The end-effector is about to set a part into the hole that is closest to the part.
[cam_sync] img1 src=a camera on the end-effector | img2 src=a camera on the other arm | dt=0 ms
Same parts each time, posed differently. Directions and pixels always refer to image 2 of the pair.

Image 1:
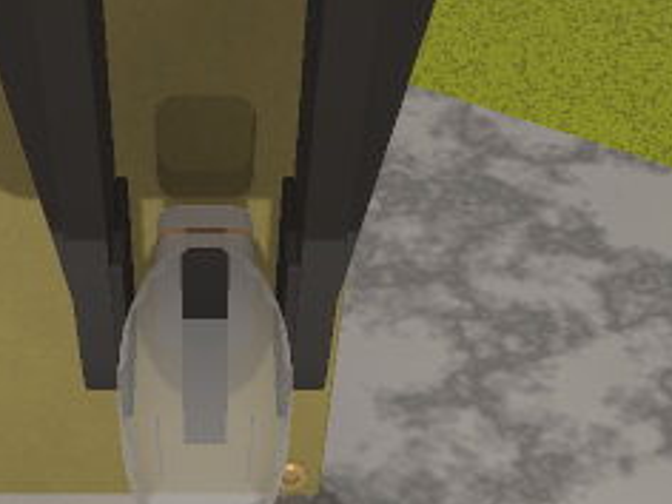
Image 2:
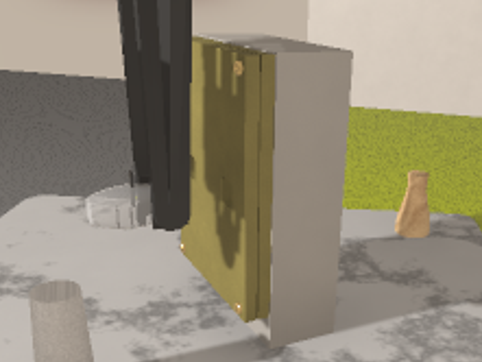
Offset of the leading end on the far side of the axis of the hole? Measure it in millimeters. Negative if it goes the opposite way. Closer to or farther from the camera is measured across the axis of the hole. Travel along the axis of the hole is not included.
0.0

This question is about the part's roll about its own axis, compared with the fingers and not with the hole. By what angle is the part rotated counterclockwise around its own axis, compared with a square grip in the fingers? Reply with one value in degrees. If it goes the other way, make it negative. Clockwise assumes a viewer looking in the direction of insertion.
0.0
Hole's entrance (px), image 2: [226, 193]
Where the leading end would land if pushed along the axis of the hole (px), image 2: [226, 193]

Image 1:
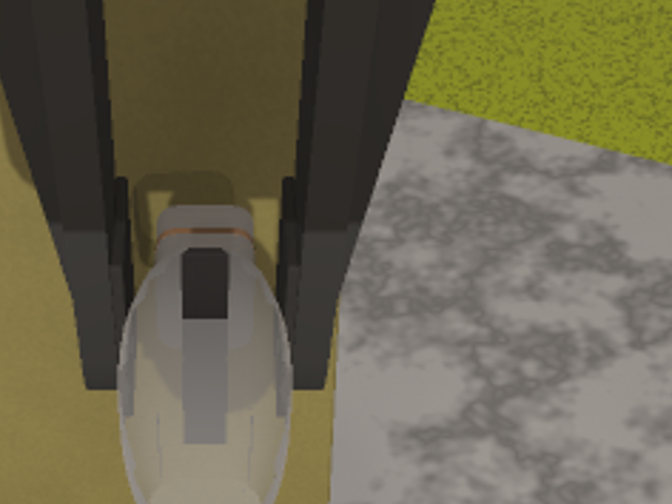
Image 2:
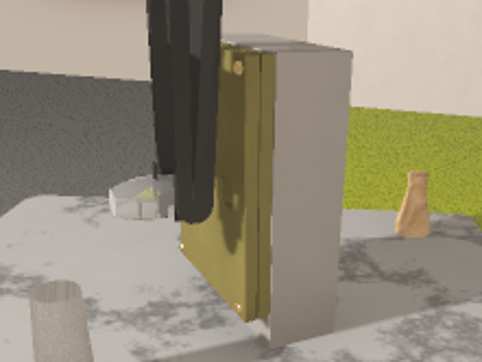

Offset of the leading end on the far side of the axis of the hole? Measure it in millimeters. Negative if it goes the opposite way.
-3.9

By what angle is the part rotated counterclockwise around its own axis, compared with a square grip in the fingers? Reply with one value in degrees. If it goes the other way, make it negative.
0.0
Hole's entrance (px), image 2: [226, 193]
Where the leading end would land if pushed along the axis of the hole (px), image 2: [229, 187]

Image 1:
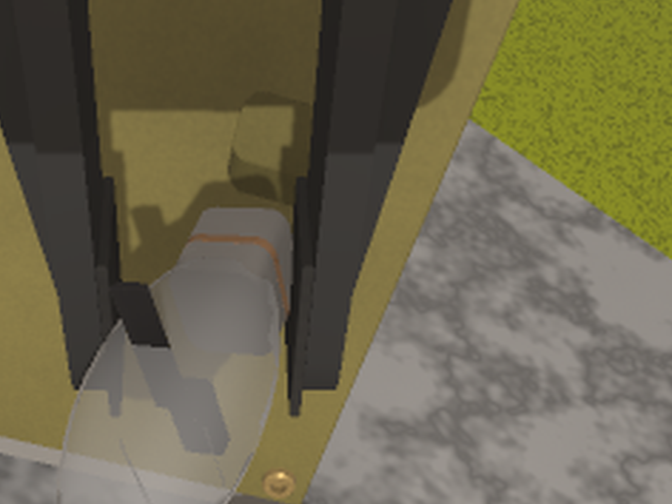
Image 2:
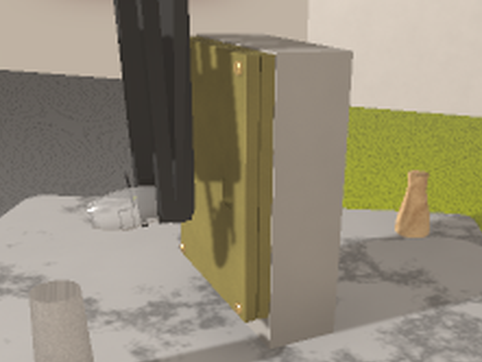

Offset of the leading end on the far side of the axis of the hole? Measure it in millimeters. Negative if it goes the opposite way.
2.2

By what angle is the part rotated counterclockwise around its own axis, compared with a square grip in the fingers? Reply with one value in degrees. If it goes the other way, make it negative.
16.4
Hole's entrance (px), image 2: [226, 193]
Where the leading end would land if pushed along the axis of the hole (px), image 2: [224, 191]

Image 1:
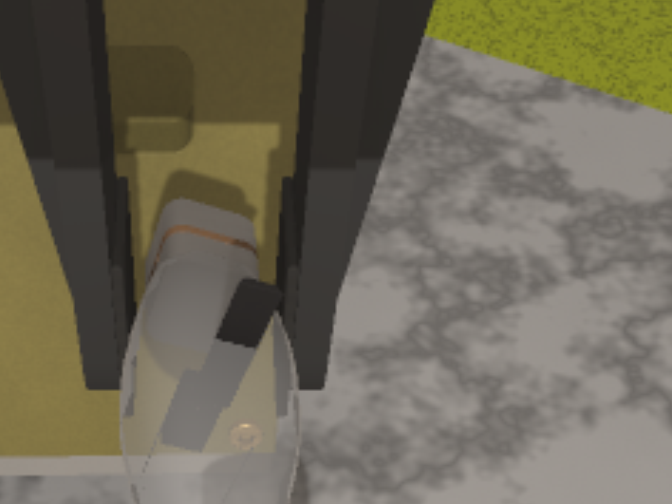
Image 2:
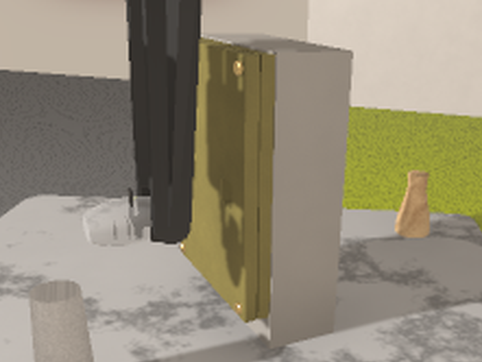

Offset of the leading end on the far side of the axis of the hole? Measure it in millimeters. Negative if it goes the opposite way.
-5.3

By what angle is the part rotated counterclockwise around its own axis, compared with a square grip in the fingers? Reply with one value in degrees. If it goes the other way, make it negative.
-19.1
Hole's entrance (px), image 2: [226, 193]
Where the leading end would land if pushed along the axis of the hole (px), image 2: [232, 203]

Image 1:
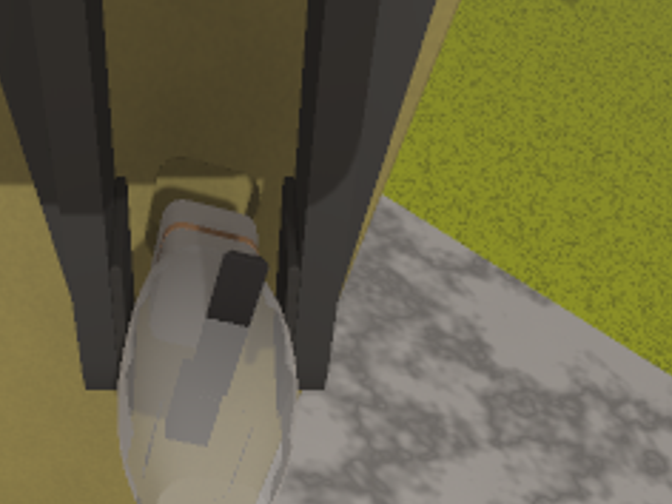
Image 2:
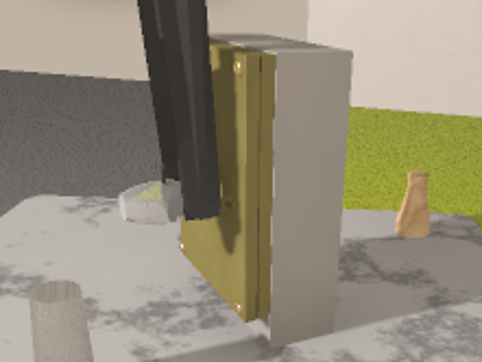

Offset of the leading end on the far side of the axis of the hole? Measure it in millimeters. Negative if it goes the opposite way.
-0.1

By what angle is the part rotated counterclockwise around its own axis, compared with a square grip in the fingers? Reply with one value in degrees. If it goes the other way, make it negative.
-14.6
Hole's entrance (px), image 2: [226, 193]
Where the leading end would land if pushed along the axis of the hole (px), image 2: [226, 193]

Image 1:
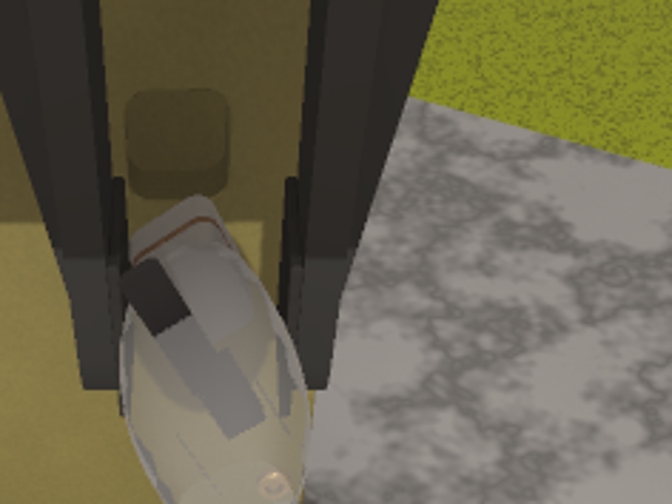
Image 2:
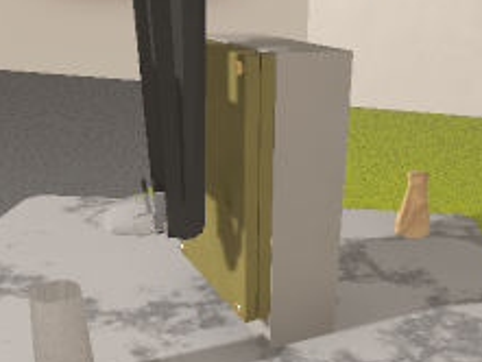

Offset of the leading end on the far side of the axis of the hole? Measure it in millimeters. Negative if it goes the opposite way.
1.3

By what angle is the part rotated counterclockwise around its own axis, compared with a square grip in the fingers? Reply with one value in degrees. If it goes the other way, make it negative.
28.7
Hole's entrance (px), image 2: [226, 193]
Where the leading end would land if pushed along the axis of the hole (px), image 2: [227, 202]
